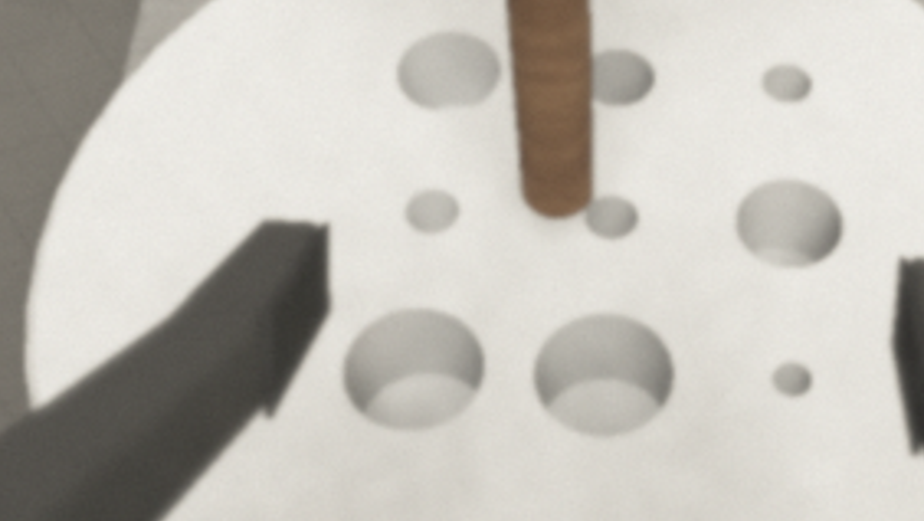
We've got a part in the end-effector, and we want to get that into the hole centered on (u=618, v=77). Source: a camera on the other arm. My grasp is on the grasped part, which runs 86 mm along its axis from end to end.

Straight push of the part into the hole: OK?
Not yet. Tilt the part's rear end 3° away from the camera, pivoting on its tip. Shift the part 9.2 mm right and 27.5 mm away from the camera. Then guide it straight in.
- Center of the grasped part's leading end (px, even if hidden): [557, 191]
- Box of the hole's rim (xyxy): [581, 48, 655, 106]
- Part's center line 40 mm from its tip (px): [549, 19]
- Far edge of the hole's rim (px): [617, 48]
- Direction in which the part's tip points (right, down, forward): [-0.05, 0.53, 0.84]
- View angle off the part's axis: 32°
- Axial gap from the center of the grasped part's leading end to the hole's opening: 8.9 mm
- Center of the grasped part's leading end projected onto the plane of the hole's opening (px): [559, 226]
